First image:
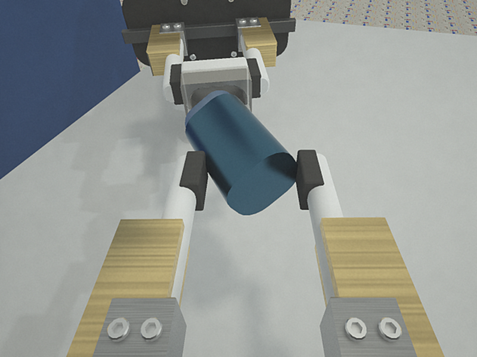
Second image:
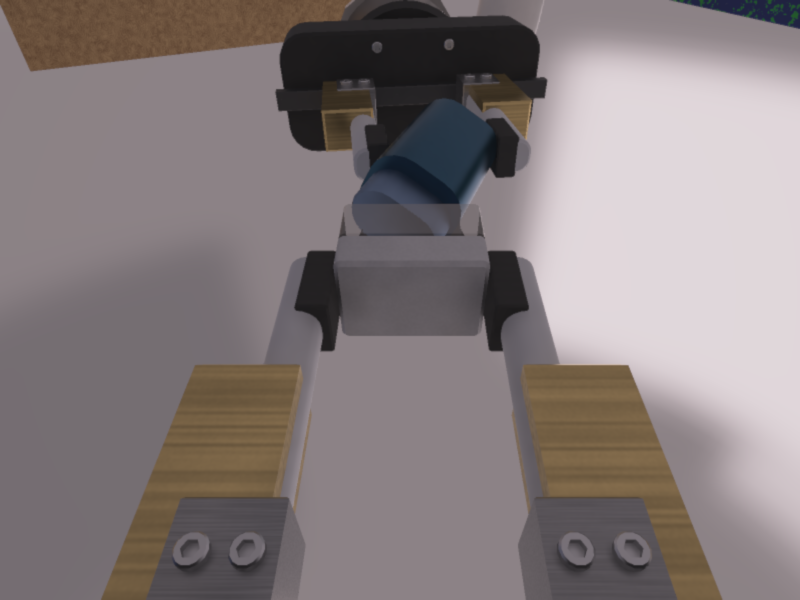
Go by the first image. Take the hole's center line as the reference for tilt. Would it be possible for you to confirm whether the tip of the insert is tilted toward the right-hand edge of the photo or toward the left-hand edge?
It is tilted toward the left-hand edge.

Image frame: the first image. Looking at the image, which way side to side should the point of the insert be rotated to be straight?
Right

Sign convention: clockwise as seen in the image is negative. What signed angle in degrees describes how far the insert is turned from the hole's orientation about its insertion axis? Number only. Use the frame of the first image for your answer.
28

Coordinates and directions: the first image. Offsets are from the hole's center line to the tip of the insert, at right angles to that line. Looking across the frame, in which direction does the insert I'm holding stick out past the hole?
To the left.

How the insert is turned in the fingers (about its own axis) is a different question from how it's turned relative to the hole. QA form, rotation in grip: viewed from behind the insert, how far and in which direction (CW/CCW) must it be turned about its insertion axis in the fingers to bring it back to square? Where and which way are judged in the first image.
28° CW
